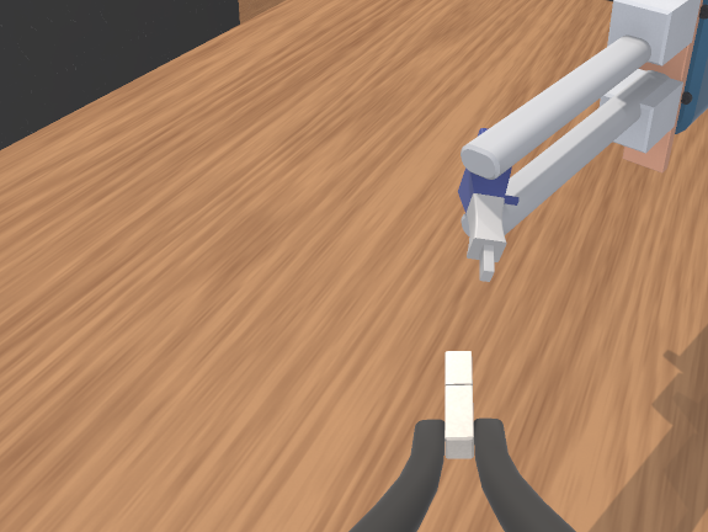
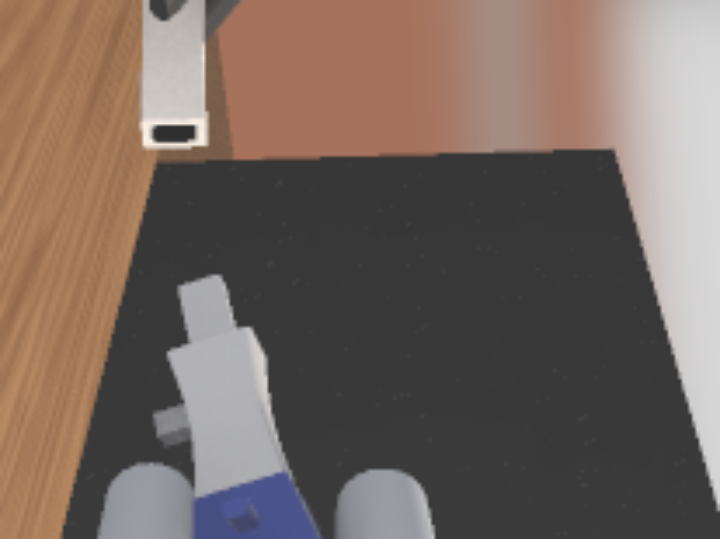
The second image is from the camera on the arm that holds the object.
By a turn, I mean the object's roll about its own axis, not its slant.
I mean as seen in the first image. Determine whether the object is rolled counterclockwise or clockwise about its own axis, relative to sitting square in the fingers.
clockwise
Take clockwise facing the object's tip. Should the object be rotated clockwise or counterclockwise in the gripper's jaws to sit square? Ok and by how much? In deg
13° counterclockwise
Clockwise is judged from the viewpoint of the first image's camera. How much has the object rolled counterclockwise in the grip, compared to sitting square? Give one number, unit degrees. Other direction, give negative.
-13
